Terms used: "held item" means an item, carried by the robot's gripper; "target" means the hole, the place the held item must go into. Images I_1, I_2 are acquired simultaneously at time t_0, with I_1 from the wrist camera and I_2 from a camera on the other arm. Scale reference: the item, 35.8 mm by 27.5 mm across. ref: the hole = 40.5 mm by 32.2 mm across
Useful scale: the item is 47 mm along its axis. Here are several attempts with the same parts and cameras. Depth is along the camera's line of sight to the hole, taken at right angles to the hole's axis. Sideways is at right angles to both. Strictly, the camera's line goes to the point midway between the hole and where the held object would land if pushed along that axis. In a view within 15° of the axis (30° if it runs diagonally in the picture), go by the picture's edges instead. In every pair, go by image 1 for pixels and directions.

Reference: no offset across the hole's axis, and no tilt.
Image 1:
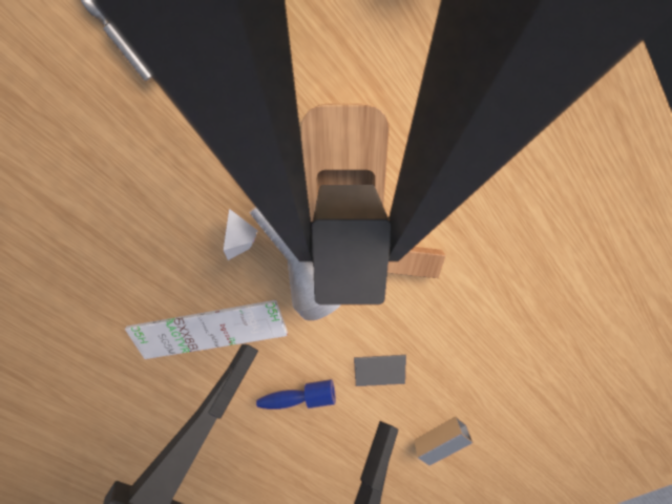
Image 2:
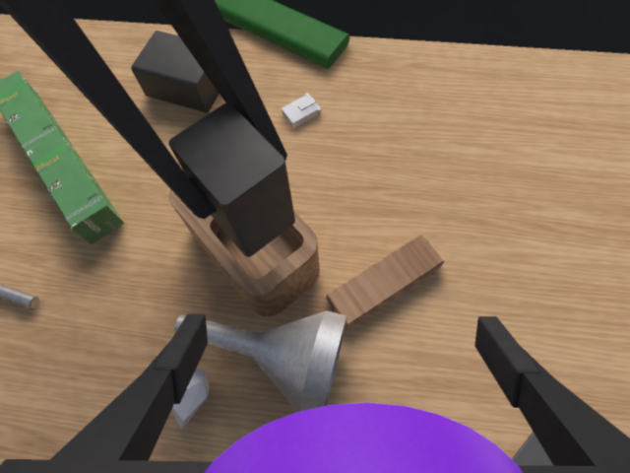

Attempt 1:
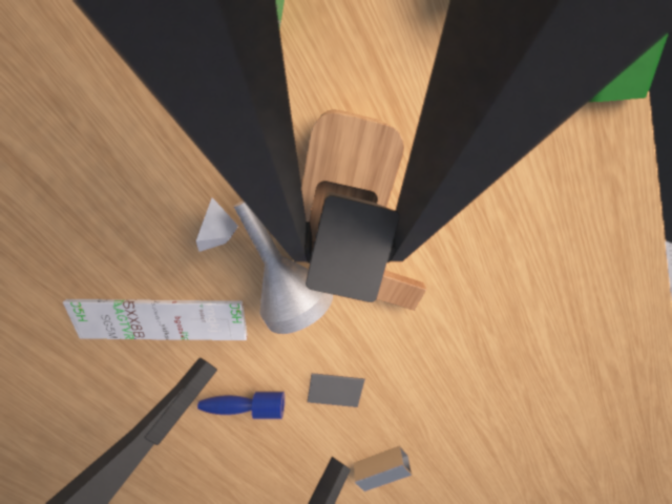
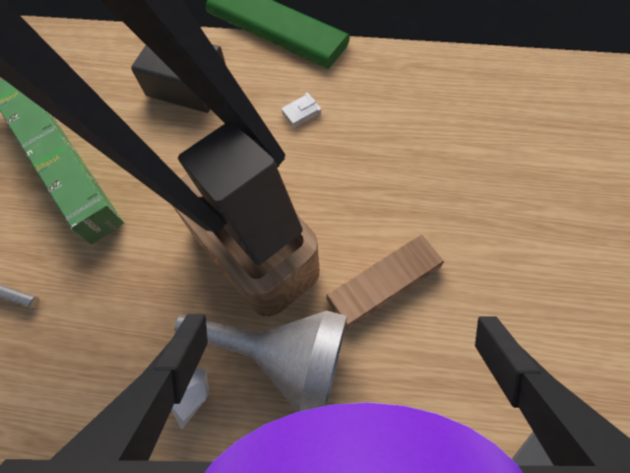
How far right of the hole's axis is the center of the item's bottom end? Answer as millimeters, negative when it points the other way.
1.9
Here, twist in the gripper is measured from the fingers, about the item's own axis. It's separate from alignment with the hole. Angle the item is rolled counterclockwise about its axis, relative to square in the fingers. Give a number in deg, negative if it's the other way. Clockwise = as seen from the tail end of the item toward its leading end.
-14
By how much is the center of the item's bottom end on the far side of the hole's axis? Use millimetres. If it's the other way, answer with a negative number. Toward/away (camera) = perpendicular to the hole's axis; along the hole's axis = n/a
2.6
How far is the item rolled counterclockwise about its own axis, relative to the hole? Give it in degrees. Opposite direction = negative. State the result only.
-1
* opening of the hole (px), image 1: (340,222)
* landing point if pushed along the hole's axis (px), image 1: (344,227)

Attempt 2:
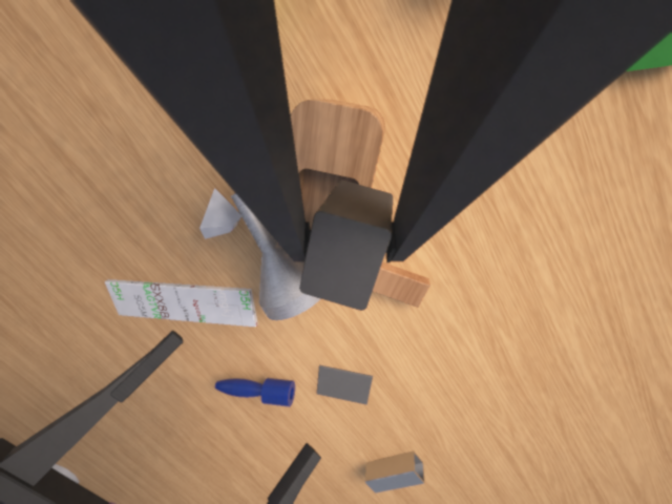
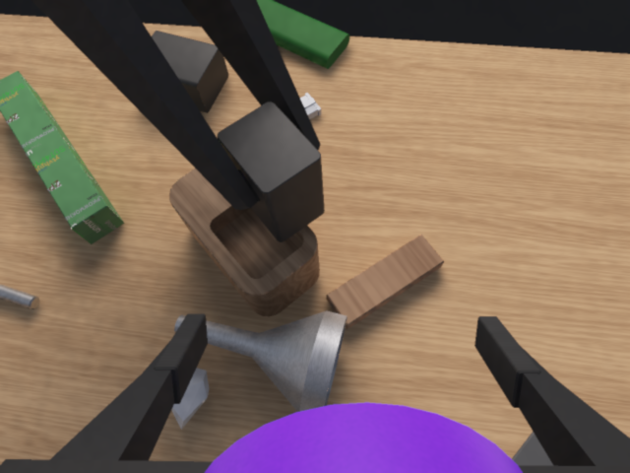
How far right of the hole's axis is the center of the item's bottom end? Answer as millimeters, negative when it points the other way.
17.4
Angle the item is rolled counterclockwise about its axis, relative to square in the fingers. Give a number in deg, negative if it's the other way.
-13
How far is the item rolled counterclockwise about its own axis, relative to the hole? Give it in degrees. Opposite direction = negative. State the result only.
-3
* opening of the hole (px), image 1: (324,211)
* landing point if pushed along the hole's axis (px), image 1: (358,215)
